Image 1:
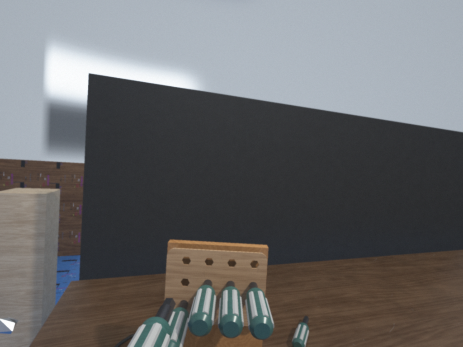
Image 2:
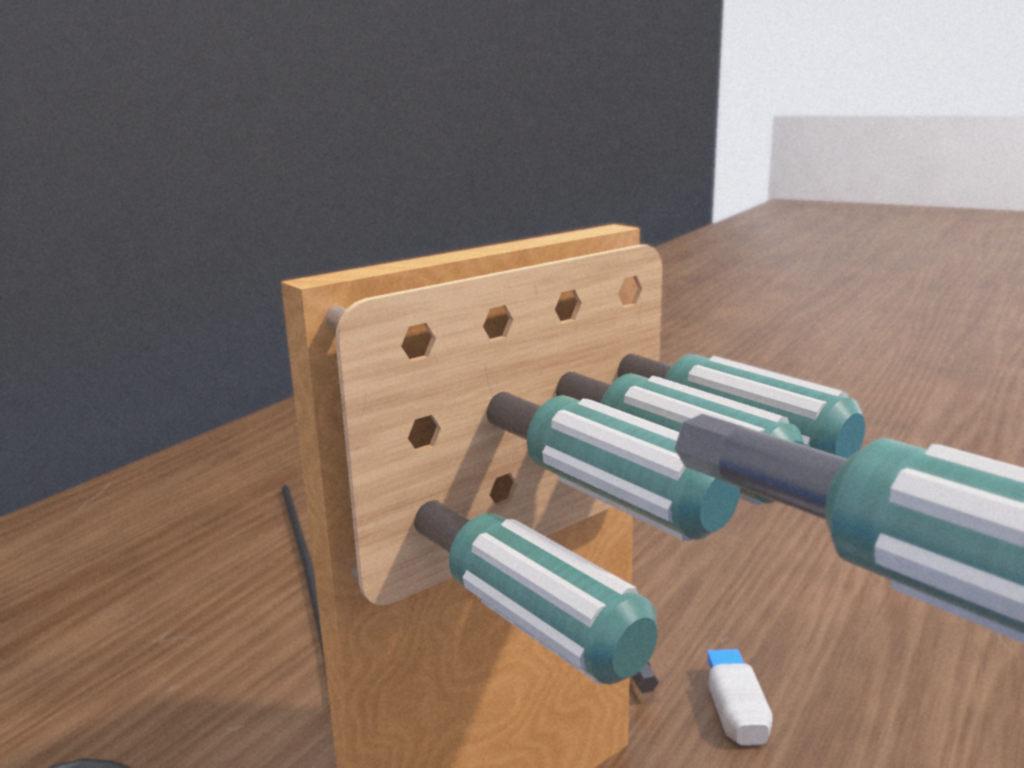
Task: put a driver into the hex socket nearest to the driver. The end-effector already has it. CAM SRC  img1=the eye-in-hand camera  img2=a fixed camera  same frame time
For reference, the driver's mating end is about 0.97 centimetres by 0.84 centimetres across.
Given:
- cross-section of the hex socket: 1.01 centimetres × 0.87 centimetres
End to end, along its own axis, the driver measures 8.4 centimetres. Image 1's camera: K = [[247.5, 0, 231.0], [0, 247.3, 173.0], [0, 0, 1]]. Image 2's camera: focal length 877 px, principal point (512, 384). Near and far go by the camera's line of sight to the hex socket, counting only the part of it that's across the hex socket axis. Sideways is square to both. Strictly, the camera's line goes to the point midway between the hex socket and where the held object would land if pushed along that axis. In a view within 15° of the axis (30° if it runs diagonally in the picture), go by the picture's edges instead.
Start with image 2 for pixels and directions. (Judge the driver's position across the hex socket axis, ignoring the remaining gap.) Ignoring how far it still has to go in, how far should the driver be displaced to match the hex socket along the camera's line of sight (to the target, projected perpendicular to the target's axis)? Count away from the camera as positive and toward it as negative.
-1.7 mm

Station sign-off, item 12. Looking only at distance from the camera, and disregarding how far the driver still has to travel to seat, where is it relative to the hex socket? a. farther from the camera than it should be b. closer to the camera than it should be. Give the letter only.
a

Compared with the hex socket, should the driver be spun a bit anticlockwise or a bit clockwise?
clockwise

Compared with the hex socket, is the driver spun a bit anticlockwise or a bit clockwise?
anticlockwise

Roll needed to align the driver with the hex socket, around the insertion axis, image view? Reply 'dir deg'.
cw 3

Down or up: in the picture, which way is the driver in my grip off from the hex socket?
up

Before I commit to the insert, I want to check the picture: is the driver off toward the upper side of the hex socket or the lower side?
It's off toward the upper side in the picture.

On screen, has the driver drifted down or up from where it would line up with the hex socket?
Up
